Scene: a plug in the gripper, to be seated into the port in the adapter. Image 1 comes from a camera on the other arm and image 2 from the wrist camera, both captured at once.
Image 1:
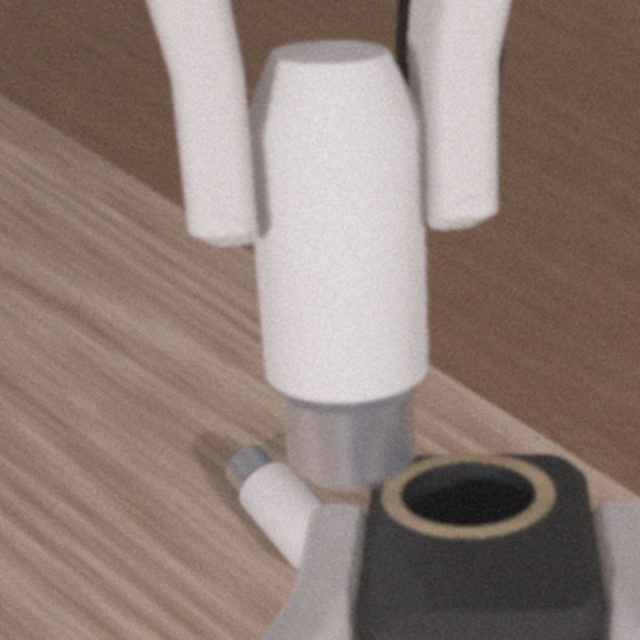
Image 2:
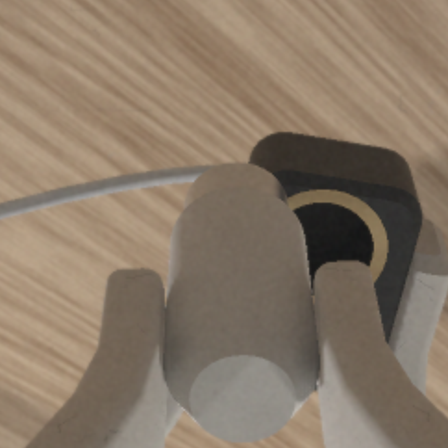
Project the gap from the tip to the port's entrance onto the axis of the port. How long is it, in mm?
0 mm

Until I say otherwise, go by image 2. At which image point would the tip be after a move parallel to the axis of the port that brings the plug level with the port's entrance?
(236, 201)

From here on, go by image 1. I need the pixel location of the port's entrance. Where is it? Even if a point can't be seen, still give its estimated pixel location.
(468, 493)

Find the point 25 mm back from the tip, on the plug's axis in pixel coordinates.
(342, 281)

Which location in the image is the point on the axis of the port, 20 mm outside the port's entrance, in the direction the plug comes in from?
(465, 340)

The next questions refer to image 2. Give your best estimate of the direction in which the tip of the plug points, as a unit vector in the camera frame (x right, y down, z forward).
[0.00, -0.48, 0.88]

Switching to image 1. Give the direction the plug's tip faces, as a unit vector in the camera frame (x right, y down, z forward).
[0.01, 0.88, 0.48]

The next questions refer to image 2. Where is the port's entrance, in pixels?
(320, 249)

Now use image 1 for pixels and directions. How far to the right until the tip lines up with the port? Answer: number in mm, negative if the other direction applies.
14

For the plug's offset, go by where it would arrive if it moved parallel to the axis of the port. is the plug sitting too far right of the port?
no

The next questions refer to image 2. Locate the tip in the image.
(236, 202)

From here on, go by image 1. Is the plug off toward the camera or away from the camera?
away from the camera

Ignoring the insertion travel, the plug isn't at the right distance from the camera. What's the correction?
Bring it closer to the camera.

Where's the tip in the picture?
(352, 470)

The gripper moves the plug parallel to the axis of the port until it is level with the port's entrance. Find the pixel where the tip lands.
(352, 472)

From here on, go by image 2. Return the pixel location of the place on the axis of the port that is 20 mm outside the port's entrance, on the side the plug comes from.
(329, 318)
